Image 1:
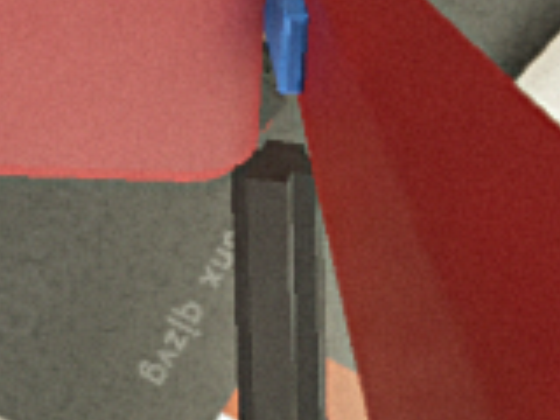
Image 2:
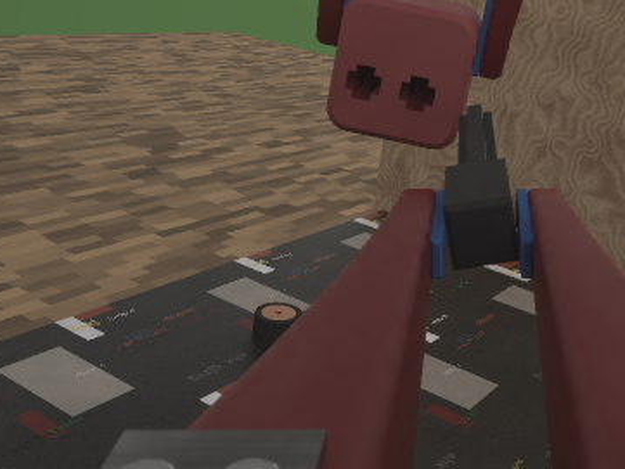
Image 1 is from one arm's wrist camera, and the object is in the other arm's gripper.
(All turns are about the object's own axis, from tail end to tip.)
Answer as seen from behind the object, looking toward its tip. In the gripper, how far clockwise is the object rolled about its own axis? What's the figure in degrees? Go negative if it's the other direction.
-8
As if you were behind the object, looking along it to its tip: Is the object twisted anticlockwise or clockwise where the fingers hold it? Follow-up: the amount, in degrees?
8 degrees anticlockwise
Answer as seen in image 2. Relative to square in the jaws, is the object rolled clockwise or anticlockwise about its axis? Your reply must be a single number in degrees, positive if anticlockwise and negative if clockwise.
8
